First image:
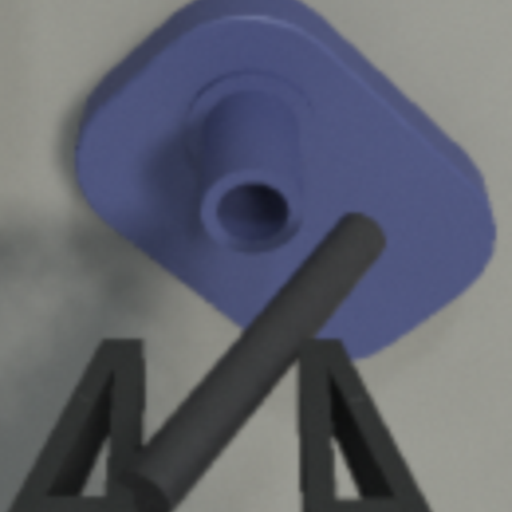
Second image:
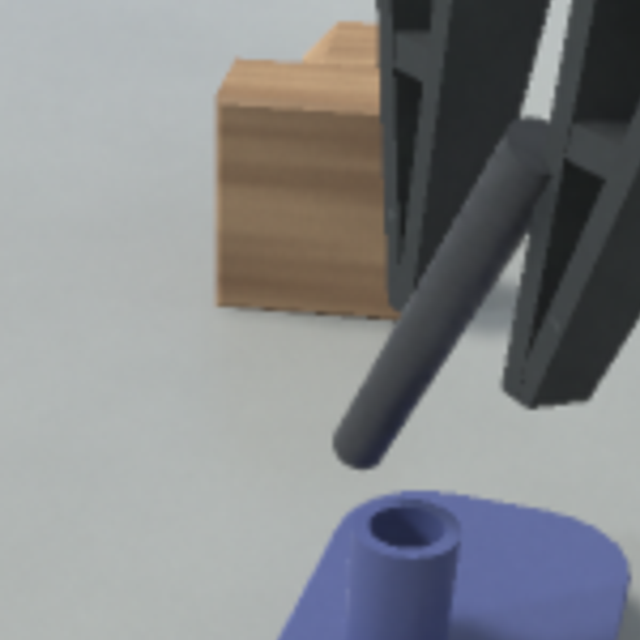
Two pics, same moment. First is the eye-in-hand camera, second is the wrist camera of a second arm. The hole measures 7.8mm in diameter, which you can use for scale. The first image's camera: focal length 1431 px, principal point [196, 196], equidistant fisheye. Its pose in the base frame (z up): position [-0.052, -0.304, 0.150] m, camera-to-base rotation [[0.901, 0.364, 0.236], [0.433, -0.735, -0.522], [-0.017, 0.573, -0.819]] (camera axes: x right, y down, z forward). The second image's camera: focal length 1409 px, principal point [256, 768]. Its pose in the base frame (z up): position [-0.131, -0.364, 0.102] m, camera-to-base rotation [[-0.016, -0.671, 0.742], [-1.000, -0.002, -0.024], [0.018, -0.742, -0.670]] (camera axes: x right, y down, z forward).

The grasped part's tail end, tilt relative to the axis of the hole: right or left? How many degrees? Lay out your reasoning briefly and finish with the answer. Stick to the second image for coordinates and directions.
Tip at [358, 446]
30 mm back along its center line: [475, 253]
If it were straight, that would be at [380, 149]
The difference has a component of 103.1 px right
At about 11.43 px/mm, that's 103.1 / 11.43 = 9.0 mm
Its tail end leans asin(9.0 / 30) = 17° that way, so its tip points left
Answer: 17° right

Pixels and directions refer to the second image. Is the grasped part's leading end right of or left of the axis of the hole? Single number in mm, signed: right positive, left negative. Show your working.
Tip at [358, 446], hole at [406, 527]
Gap along the axis ≈ 3.1 mm
Pushed straight in, it lands at [356, 472]
Its miss has a component of 55.0 px left
Scale that way ≈ 9.71 px/mm
Offset = 55.0 / 9.71 = 5.7 mm
Answer: -5.7

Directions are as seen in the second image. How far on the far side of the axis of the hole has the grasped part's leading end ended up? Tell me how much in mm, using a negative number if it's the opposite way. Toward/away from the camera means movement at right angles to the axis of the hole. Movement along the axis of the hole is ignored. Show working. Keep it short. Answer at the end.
The second image: tip at [358, 446], hole at [406, 527]
The first image: tip at [361, 235], hole at [253, 212]
Let g be the gap along the axis, d the offset away from the second image's camera, and s the offset to the right in the second image
s ≈ -5.7 mm
In the second image it looks 7.8 mm out along the axis: 0.85 g + 0.53 d + 0.01 s = 7.8
In the first image it looks 11.4 mm across the axis (right is positive): 0.81 d - 0.58 s = 11.4
Solving: g = 3.0 mm, d = 10.0 mm
Answer: 10.0

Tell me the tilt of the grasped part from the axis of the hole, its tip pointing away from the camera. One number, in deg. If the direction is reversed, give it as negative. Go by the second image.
25
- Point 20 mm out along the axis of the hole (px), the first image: [256, 333]
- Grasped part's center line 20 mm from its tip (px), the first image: [269, 346]
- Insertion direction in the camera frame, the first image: [0.02, -0.57, 0.82]
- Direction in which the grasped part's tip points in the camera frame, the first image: [0.52, -0.51, 0.68]
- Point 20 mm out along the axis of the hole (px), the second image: [426, 339]
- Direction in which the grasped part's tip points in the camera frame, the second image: [-0.27, 0.34, 0.90]
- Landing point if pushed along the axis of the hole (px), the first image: [359, 218]

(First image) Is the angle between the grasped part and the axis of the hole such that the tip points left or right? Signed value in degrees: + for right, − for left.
30

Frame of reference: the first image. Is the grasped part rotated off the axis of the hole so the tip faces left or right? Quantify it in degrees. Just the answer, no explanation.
30° right
